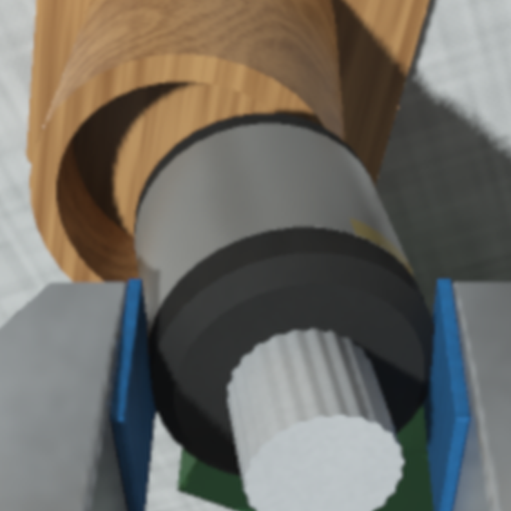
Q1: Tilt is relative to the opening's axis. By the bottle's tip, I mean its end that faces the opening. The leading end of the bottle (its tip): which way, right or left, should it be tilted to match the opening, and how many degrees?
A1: Right, 9°
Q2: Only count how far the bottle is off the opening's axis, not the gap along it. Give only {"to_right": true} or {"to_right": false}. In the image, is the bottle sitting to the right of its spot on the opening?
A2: {"to_right": true}
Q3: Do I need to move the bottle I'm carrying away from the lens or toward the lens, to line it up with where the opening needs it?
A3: I need to move it away from the lens.
